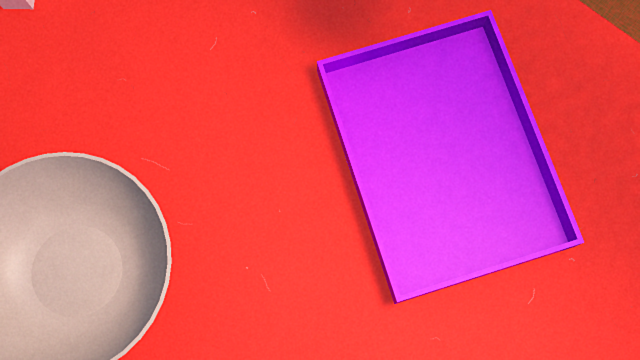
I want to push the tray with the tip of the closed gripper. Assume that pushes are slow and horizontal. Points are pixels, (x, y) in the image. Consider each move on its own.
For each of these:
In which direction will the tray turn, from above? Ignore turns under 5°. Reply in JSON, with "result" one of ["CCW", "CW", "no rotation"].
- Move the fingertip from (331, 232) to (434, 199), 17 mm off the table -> {"result": "CCW"}
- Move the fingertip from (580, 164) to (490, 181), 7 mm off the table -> {"result": "CW"}
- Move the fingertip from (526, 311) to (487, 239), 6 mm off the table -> {"result": "no rotation"}
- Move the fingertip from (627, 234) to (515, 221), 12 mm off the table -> {"result": "CW"}
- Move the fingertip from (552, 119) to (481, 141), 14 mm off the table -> {"result": "no rotation"}
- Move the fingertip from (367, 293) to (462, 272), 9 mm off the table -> {"result": "CCW"}
